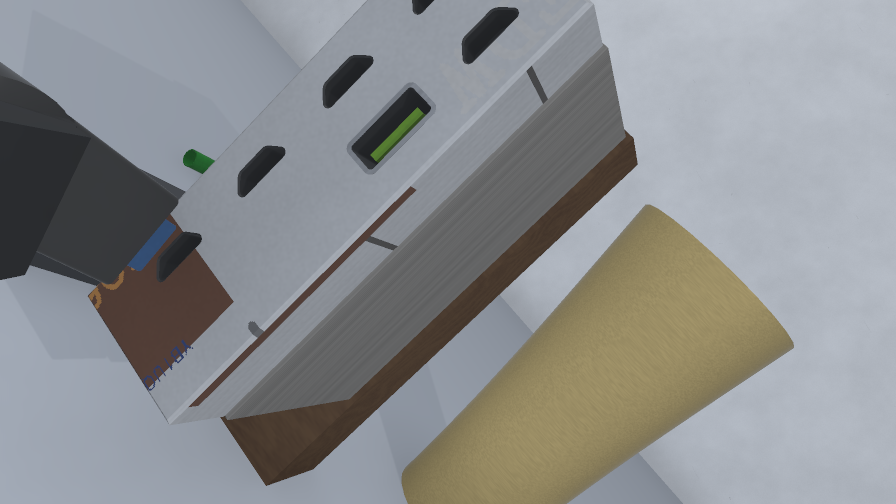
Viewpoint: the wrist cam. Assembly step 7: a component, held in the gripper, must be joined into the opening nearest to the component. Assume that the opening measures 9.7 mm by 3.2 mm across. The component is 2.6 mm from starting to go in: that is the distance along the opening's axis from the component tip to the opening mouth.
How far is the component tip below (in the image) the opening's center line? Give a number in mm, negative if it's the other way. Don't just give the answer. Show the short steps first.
Tip at [154, 246], opening at [175, 253]
Gap along the axis ≈ 2.6 mm
Pushed straight in, it lands at [166, 248]
Its miss has a component of 3.3 px up in the image
Scale that way ≈ 6.45 px/mm
Offset = 3.3 / 6.45 = 0.5 mm
Final answer: -0.5
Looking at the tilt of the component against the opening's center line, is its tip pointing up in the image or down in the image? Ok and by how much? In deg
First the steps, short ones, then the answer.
Tip at [154, 246]
10 mm back along its center line: [110, 219]
If it were straight, that would be at [102, 236]
The difference has a component of 17.8 px up in the image
At about 7.24 px/mm, that's 17.8 / 7.24 = 2.5 mm
Its tail end leans asin(2.5 / 10) = 14° that way, so its tip points down in the image
Final answer: 14° down
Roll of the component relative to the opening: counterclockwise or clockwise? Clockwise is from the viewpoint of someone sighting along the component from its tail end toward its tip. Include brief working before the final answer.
Across its tip, its midline runs from [136, 268] to [172, 224]
Matched to the opening, that would run from [132, 263] to [176, 228]
So it's rolled about 16° counterclockwise
Final answer: counterclockwise
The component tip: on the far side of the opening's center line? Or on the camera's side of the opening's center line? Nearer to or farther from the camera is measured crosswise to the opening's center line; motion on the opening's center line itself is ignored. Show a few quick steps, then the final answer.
Tip at [154, 246], opening at [175, 253]
Gap along the axis ≈ 2.6 mm
Pushed straight in, it lands at [166, 248]
Its miss has a component of 10.0 px away from the camera
Scale that way ≈ 5.23 px/mm
Offset = 10.0 / 5.23 = 1.9 mm
Final answer: far side
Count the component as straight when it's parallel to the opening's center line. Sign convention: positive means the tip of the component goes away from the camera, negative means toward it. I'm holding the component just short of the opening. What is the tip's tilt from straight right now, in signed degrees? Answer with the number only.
3
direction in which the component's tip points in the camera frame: [0.20, 0.36, 0.91]
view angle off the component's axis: 42°
